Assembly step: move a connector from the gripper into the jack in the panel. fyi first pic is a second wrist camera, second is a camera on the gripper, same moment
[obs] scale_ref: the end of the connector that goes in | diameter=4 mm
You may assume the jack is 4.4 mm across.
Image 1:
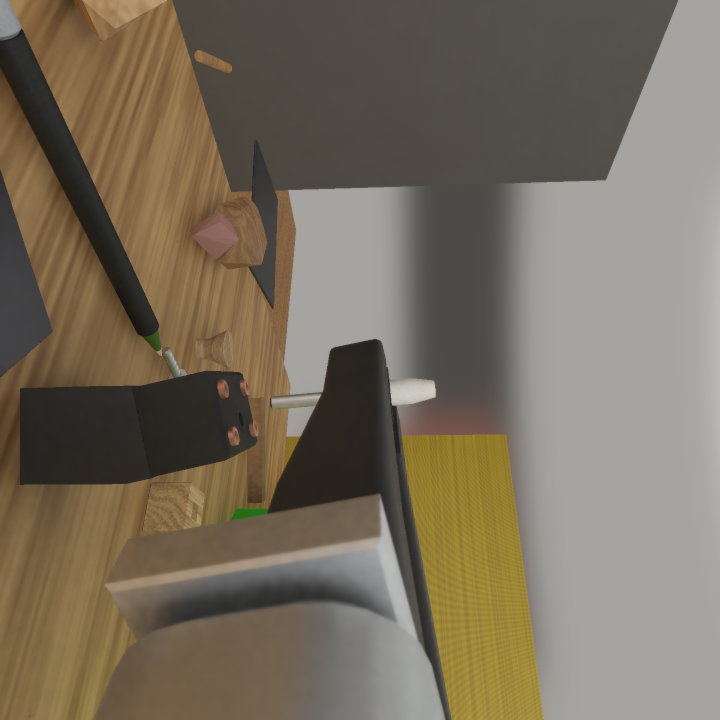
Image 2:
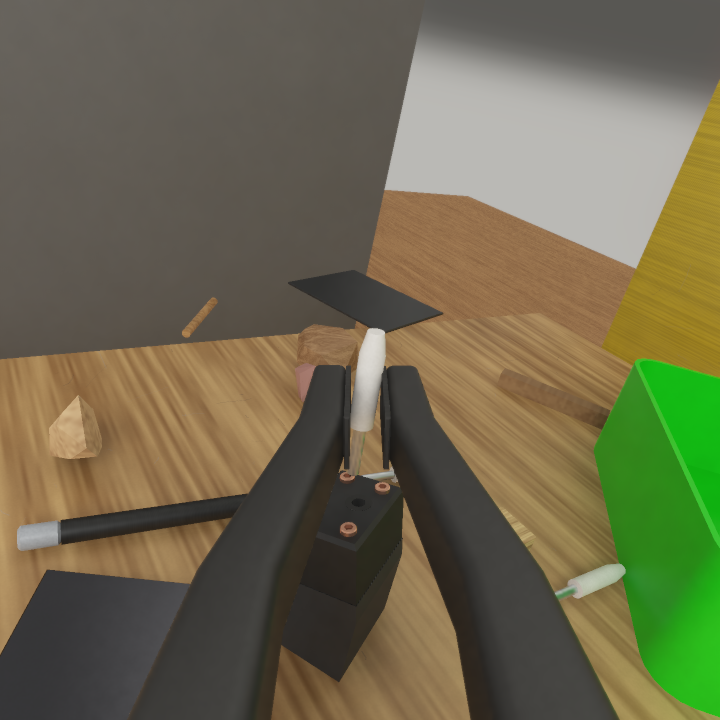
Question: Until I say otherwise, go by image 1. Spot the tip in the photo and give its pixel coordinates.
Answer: [270, 403]
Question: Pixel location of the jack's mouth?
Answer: [240, 419]
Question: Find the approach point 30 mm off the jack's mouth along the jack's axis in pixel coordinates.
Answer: [339, 397]
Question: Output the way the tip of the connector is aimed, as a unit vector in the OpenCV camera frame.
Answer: [-1.00, 0.09, 0.02]
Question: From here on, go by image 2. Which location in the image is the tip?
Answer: [352, 473]
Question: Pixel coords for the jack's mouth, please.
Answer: [358, 502]
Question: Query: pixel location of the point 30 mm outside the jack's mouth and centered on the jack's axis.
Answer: [359, 419]
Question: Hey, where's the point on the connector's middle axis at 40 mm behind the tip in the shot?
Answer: [371, 359]
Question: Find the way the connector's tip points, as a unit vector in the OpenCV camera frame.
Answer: [-0.14, 0.90, 0.41]
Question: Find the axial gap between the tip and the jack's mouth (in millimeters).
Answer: 9.5 mm
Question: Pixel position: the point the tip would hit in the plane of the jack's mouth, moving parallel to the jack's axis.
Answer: [352, 498]
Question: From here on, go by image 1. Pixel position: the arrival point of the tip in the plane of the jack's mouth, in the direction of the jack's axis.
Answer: [239, 410]
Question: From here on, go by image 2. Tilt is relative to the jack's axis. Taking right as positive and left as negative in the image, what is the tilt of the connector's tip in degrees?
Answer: -8°
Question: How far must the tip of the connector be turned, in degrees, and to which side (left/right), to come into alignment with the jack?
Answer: 8 degrees, right
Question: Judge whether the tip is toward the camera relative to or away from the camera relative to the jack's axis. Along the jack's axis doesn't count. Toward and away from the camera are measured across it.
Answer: away
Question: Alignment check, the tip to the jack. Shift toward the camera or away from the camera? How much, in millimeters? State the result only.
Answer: toward, 2.1 mm
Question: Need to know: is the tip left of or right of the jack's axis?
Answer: left
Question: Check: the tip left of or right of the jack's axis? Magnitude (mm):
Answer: left, 2.0 mm
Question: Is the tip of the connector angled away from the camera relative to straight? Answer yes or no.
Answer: yes
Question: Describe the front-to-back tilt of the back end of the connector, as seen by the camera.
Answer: Leaning toward the camera
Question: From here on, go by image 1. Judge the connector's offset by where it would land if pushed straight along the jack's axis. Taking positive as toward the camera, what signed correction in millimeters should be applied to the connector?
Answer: +1.0 mm
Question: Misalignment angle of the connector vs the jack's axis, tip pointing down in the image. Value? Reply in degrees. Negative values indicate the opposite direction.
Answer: -8
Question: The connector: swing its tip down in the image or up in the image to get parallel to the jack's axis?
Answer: down
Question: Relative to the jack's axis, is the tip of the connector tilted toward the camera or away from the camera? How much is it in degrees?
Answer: toward, 1 deg
